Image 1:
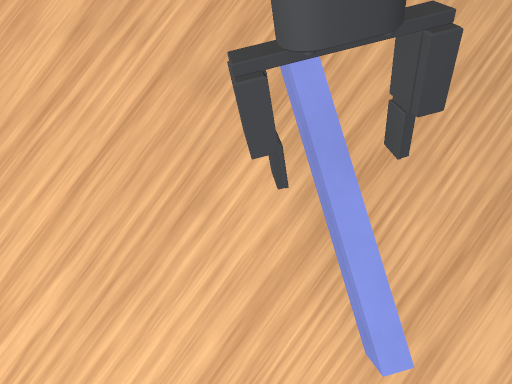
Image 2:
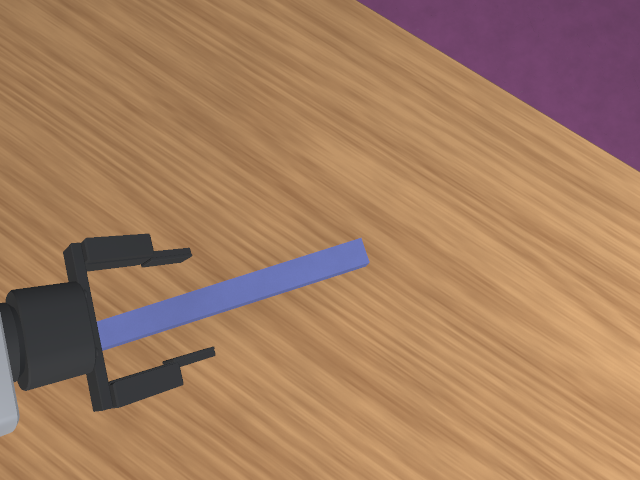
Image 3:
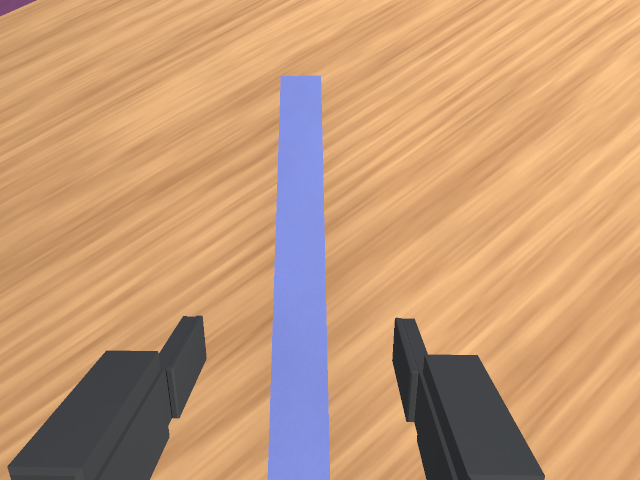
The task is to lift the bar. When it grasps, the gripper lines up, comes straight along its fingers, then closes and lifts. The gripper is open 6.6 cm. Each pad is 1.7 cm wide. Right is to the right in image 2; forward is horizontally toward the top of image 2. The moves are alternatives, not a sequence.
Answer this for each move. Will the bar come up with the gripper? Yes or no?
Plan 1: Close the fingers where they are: Yes
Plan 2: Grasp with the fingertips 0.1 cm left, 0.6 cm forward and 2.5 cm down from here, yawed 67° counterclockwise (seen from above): No
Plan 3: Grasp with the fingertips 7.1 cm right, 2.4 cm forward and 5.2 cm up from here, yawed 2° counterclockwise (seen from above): No
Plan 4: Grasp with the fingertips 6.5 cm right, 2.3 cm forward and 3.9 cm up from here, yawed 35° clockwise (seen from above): No
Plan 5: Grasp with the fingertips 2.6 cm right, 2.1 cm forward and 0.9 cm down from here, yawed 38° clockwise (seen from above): No
